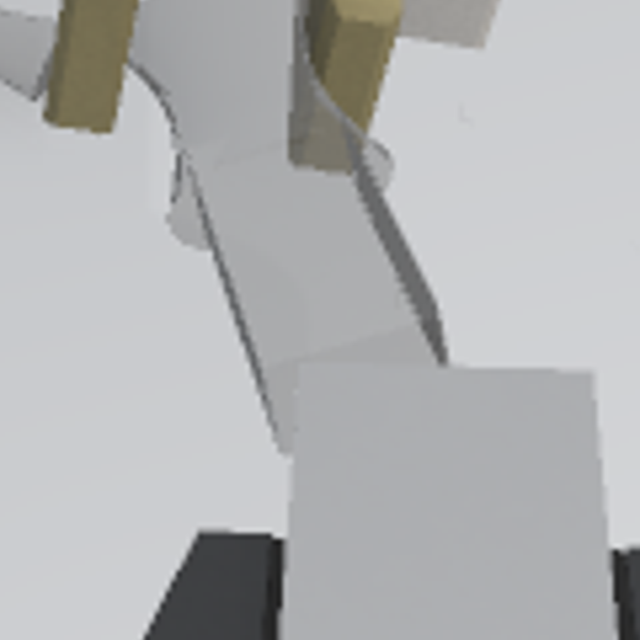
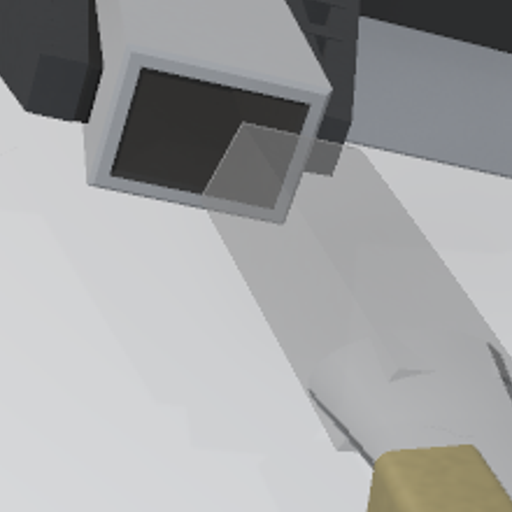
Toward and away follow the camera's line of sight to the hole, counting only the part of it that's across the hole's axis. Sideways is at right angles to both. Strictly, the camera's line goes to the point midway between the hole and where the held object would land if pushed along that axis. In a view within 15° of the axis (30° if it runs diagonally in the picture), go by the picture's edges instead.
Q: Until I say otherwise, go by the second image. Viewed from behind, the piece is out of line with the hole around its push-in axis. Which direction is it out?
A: Clockwise
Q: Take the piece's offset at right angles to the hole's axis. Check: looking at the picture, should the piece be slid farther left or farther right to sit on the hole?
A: Farther left
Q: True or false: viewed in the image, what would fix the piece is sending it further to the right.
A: False
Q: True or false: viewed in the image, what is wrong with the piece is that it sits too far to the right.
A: True
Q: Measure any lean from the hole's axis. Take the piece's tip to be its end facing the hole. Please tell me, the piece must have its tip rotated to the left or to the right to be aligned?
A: To the right.
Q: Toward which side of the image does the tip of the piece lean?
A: Left
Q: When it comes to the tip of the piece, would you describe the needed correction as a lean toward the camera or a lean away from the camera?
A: Away
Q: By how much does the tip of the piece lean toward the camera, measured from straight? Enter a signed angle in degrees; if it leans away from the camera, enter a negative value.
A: 14.6°
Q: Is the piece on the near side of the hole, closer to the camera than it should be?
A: No
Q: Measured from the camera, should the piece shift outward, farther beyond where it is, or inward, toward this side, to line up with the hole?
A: Inward
